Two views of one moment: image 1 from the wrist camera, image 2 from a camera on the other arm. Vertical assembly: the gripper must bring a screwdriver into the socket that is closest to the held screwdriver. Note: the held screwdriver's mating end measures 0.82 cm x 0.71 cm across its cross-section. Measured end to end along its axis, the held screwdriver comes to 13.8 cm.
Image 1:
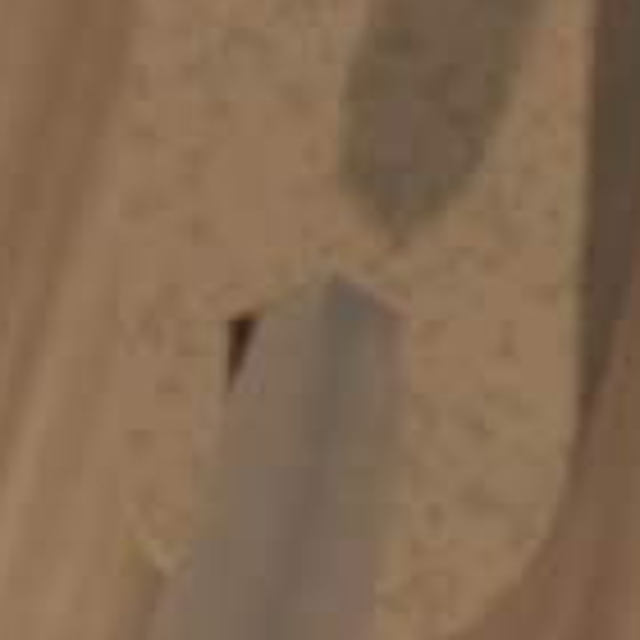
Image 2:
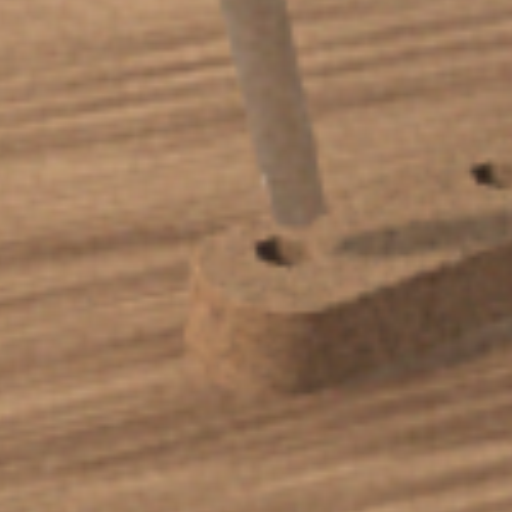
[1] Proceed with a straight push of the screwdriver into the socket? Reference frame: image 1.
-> Not yet. Swing the screwdriver's back end 21° up in the image, pivoting on its tip. Roll it 3° clockwise, as seen from its back end. Move the screwdriver 2.0 mm left. Then push it straight in.
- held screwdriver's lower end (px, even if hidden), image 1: [333, 350]
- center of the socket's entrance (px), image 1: [302, 365]
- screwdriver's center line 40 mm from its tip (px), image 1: [264, 624]
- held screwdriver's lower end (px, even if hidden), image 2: [299, 212]
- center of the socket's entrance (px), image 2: [282, 251]
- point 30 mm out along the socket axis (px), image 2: [307, 59]
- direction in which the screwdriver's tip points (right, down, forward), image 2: [0.26, 0.70, 0.66]
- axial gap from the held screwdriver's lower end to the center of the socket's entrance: 7.4 mm
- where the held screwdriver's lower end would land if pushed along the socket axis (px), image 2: [293, 257]
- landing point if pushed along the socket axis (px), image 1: [341, 363]
